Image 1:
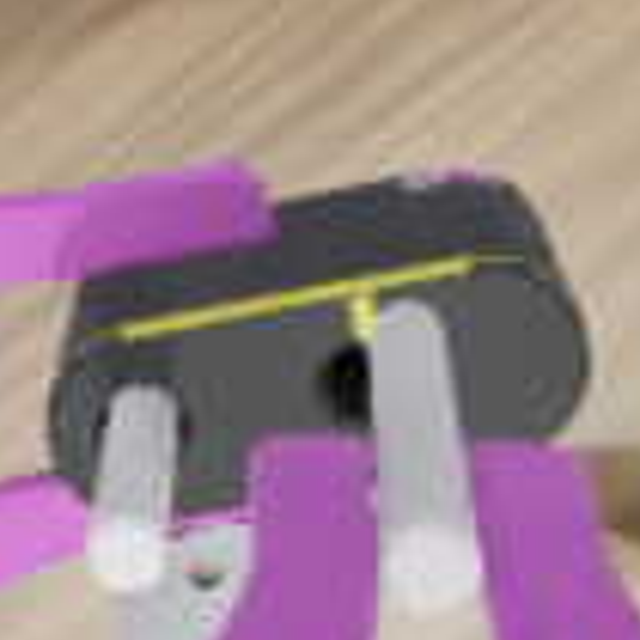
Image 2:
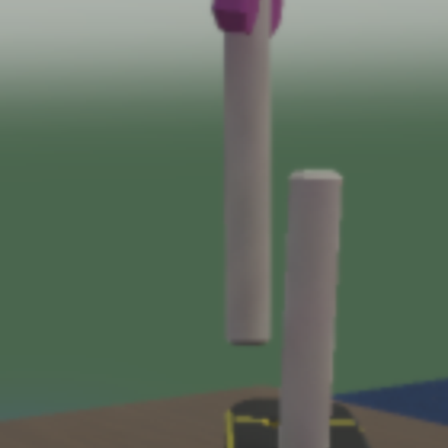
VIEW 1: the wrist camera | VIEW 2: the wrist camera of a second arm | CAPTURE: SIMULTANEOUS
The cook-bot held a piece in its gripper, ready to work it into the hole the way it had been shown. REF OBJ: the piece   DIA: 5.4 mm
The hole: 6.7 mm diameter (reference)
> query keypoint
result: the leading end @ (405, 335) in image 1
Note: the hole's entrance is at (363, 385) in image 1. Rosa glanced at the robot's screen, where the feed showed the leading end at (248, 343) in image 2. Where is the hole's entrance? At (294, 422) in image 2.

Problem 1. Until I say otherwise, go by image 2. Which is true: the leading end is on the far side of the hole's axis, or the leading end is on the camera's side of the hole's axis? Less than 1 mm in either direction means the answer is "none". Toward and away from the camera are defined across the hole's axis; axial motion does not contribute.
far side
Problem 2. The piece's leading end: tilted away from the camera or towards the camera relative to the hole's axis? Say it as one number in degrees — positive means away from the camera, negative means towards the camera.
1
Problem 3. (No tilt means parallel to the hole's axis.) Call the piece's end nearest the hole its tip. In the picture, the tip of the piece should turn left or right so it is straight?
left
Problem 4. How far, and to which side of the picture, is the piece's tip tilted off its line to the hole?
2° to the right
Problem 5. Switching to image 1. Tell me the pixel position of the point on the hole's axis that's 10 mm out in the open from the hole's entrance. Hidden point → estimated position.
(368, 423)
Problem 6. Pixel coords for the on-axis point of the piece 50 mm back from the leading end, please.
(427, 531)
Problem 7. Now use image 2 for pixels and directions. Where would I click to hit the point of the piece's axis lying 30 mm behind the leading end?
(247, 85)
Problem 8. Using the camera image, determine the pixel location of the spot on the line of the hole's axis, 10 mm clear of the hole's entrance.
(297, 338)
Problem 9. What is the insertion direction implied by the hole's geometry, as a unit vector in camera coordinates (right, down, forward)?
[-0.02, 0.98, 0.20]
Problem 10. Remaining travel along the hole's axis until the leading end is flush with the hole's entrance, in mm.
8.8 mm
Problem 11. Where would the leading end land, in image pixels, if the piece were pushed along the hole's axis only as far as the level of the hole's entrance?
(245, 415)
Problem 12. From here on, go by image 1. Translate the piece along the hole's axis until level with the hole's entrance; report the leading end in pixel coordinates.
(400, 306)
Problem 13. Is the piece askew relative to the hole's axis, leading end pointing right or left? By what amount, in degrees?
right, 1°
